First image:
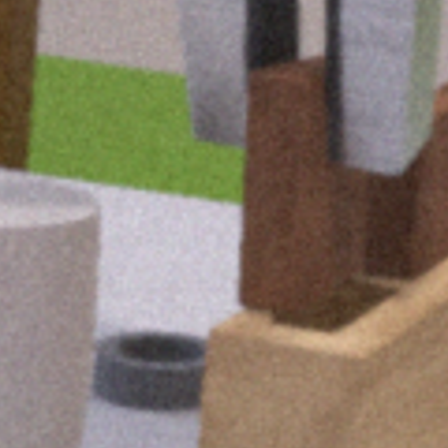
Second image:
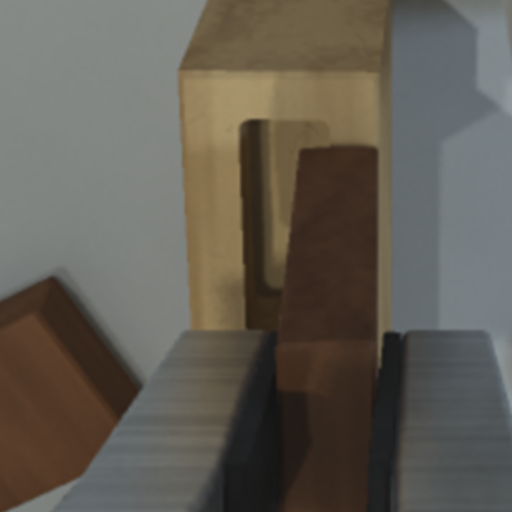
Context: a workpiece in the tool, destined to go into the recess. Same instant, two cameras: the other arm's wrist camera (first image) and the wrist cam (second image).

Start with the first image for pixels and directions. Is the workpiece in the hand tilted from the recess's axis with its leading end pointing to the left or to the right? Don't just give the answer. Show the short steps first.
Leading end at (302, 289)
30 mm back along its center line: (313, 88)
If it were straight, that would be at (323, 90)
The difference has a component of 9.3 px to the left
At about 7.05 px/mm, that's 9.3 / 7.05 = 1.3 mm
Its rear end leans asin(1.3 / 30) = 2° that way, so its leading end points to the right
So: right

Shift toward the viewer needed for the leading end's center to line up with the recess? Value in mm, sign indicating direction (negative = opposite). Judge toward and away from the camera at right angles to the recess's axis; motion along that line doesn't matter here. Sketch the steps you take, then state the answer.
The first image: leading end at (302, 289), recess at (337, 304)
The second image: leading end at (339, 250), recess at (286, 231)
Let g be the gap along the axis, d the offset away from the first image's camera, and s the offset to the right in the first image
s ≈ -5.2 mm
In the first image it looks 1.8 mm out along the axis: 0.96 g + 0.27 d = 1.8
In the second image it looks 1.1 mm out along the axis: 0.58 g + 0.71 d + 0.41 s = 1.1
Solving: g = 0.8 mm, d = 3.9 mm
So: 3.9

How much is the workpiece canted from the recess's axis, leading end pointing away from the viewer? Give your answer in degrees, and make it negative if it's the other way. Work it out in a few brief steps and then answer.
If it were straight, the workpiece would be seen about 75° from end-on
It's seen about 76° from end-on
Its rear end leans 76 - 75 = 1° away from the viewer, so its leading end points toward the viewer
So: -1
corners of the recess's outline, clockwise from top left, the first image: (264, 322), (339, 277), (403, 289), (335, 335)
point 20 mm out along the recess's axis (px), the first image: (351, 171)
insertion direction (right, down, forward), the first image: [-0.14, 0.97, 0.18]
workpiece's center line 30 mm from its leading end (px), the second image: (329, 443)
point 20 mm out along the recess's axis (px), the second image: (263, 347)
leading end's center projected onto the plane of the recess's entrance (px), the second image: (340, 246)
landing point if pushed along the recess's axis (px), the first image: (302, 294)
